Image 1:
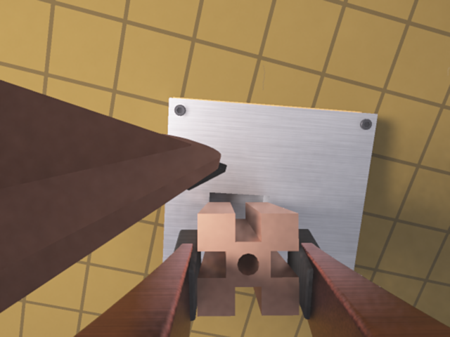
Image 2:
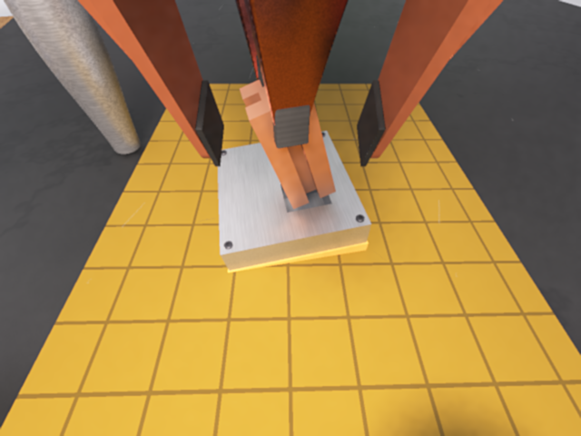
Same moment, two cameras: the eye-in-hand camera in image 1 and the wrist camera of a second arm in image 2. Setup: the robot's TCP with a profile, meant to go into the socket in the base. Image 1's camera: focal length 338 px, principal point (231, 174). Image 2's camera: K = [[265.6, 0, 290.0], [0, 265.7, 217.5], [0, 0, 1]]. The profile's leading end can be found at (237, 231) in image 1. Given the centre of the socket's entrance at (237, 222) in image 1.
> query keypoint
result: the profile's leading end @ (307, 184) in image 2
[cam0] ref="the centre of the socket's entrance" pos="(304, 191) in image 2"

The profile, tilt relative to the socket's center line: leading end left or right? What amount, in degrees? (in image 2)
right, 12°
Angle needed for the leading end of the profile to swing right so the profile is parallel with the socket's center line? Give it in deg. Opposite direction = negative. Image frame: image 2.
-12
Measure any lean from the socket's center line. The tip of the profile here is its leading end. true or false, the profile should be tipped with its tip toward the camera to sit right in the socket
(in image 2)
true
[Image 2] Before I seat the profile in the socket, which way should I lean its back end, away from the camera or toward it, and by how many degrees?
Away from the camera, by 4 degrees.
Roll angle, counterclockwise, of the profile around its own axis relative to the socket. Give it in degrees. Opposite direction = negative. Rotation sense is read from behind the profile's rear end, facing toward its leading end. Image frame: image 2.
4
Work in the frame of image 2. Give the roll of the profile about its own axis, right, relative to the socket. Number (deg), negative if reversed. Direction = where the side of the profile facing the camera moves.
4
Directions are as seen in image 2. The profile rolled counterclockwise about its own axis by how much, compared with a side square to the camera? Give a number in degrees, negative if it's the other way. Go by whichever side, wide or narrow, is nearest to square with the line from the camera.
2
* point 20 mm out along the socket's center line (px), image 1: (240, 237)
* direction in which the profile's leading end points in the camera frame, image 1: [-0.03, 0.04, 1.00]
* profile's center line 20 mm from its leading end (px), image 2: (300, 164)
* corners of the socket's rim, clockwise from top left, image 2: (279, 180), (320, 173), (332, 203), (287, 212)
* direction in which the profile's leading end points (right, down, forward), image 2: [0.29, 0.53, 0.80]
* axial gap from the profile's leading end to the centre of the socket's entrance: 6 mm
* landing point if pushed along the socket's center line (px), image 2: (308, 191)
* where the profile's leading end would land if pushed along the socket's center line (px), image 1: (237, 227)
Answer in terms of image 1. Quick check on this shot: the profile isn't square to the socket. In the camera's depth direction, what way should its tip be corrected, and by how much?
Toward the camera, 13°
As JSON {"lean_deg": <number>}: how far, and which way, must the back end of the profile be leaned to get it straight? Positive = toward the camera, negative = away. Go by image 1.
{"lean_deg": -13}
